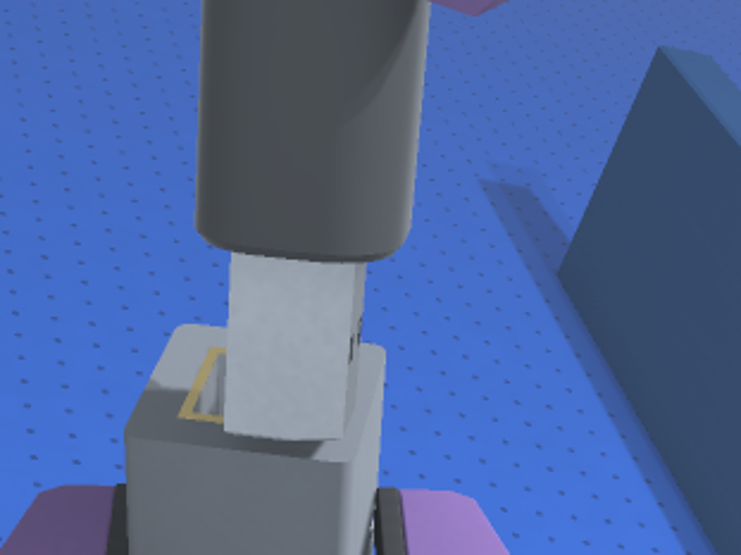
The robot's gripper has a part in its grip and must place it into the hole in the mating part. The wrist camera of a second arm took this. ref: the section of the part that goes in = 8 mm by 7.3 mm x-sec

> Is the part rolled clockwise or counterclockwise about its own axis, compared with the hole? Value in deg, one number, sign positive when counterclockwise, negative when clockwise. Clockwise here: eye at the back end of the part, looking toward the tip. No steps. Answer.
-0.1

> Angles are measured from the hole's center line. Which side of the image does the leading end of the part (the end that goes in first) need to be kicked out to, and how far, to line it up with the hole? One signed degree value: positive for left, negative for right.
-1.8°

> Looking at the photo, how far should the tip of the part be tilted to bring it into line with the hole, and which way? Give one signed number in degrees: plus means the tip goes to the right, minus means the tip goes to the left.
1.8°

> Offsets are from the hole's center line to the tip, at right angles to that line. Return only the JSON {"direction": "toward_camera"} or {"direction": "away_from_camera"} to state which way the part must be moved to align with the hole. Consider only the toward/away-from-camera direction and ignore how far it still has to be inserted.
{"direction": "away_from_camera"}

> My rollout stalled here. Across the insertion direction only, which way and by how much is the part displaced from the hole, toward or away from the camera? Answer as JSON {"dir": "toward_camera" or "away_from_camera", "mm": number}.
{"dir": "toward_camera", "mm": 5}

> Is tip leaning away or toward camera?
toward

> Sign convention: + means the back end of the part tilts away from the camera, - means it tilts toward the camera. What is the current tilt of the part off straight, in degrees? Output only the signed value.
+10.1

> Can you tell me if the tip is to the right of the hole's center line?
yes

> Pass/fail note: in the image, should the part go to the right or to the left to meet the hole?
To the left

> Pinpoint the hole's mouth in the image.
(260, 388)

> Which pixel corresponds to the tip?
(292, 419)

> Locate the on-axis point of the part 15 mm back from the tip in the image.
(306, 185)

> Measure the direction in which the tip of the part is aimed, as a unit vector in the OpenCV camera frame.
[-0.06, 0.90, 0.43]

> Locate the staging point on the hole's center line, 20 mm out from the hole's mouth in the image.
(265, 97)

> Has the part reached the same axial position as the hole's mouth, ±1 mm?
yes

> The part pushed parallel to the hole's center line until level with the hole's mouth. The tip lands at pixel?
(292, 430)
